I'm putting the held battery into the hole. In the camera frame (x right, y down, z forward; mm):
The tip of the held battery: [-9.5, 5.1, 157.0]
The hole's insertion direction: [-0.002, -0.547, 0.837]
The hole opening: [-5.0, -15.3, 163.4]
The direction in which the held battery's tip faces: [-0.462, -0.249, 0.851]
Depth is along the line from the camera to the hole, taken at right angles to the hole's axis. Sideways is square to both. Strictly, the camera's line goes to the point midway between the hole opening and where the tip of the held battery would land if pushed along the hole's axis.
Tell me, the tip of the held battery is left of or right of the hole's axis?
Left
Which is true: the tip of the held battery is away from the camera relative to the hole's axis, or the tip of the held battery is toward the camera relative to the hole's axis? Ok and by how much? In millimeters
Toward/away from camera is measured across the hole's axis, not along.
Away, 13.9 mm
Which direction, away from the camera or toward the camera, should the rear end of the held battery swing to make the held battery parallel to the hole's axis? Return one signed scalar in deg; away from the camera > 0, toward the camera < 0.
+19
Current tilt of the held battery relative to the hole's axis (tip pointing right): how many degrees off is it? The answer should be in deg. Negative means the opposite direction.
-26
